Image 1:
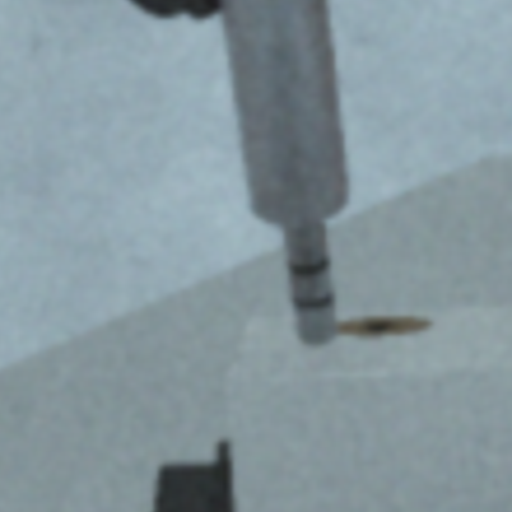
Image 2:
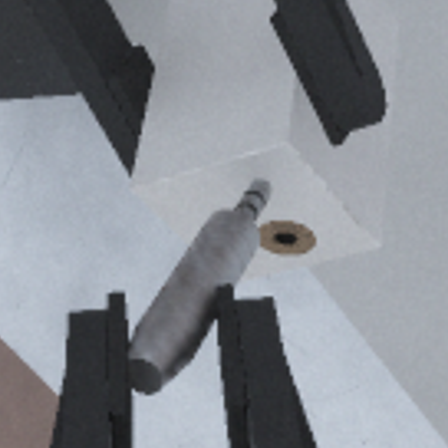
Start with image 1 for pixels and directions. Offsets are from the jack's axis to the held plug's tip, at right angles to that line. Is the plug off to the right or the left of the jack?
It's off to the left.
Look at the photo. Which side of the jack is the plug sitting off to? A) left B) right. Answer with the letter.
A
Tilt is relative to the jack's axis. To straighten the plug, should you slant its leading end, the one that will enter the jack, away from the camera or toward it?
toward
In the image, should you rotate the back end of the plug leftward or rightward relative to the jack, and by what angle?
Rightward, 3°
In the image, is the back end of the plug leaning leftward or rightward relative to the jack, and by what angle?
Leftward, 3°
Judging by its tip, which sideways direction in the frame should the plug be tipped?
Left
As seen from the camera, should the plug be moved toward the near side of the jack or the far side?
far
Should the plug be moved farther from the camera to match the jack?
Yes
